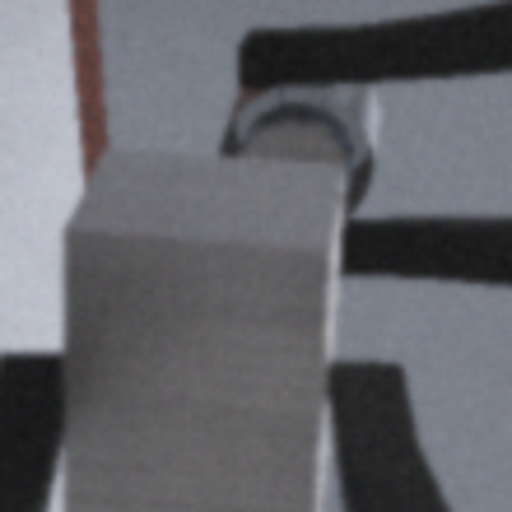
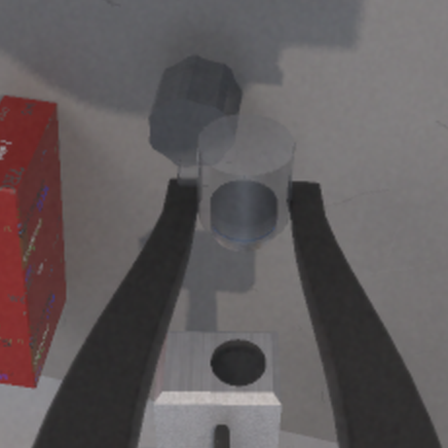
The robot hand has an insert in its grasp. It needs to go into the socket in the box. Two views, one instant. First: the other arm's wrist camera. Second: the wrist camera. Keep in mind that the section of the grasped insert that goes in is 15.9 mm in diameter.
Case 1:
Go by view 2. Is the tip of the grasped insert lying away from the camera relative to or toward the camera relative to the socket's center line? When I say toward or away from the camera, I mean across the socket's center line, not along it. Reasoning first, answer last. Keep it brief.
View 2: tip at (243, 228), socket at (238, 362)
View 1: tip at (292, 177), socket at (220, 352)
Let g be the gap along the axis, d the offset away from view 2's camera, and s the offset to the right in view 2
s ≈ 0.1 mm
In view 2 it looks 30.9 mm out along the axis: 0.58 g + 0.81 d = 30.9
In view 1 it looks 3.3 mm across the axis (right is positive): -0.97 d + 0.23 s = 3.3
Solving: g = 58.0 mm, d = -3.4 mm
Answer: toward
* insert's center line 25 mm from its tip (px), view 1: (305, 120)
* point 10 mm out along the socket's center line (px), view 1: (230, 315)
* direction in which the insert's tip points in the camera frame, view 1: [-0.12, 0.38, -0.92]
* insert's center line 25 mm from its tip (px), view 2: (245, 148)
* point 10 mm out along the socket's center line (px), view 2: (239, 340)
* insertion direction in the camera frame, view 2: [-0.02, 0.78, 0.62]
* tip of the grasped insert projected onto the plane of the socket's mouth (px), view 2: (238, 372)
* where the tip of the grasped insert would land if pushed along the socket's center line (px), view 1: (251, 354)
